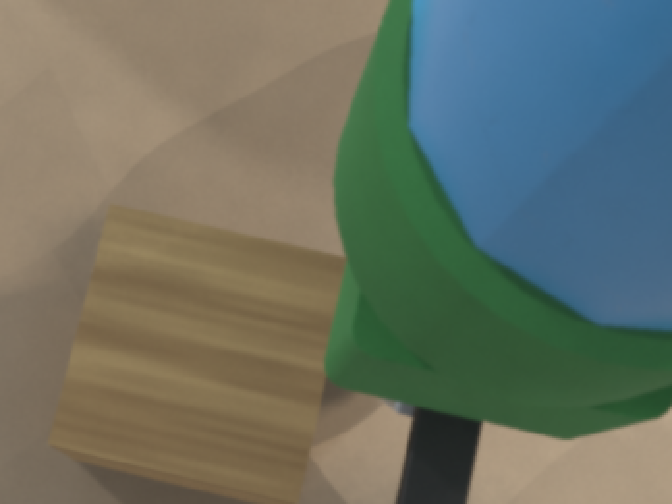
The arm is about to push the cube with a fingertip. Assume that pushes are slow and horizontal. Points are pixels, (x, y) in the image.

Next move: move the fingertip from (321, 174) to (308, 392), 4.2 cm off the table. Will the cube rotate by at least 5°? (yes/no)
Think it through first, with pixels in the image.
In the image, it goes mostly down.
The center of mass is at (201, 368). Projected to the push's height, it's at (201, 358).
The push's line passes right of the center of mass.
Pushing down, right of the center of mass, turns it clockwise.
Answer: yes
